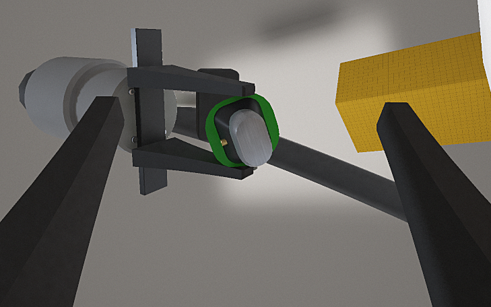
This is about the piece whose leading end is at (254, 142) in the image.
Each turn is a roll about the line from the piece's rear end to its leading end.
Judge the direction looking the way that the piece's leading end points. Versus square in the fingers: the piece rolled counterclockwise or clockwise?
clockwise

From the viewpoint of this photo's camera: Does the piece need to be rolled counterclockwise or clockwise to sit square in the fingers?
clockwise

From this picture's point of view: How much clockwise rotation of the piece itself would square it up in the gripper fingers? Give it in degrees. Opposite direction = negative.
19.2

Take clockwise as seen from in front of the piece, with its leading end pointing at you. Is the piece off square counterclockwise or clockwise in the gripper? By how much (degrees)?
counterclockwise, 19.2 degrees
